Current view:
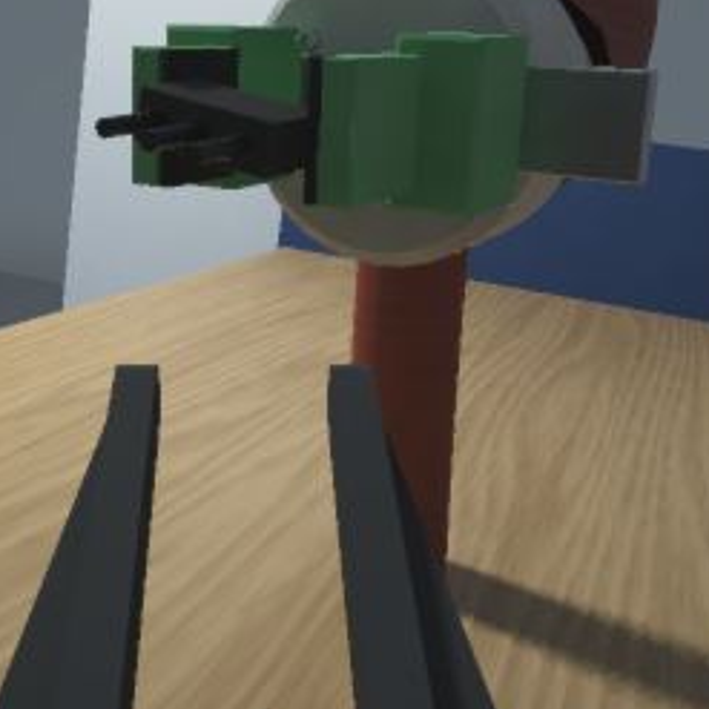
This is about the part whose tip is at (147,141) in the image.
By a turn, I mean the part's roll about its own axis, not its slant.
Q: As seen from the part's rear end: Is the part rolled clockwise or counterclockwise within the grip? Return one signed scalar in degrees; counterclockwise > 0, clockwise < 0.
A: 10
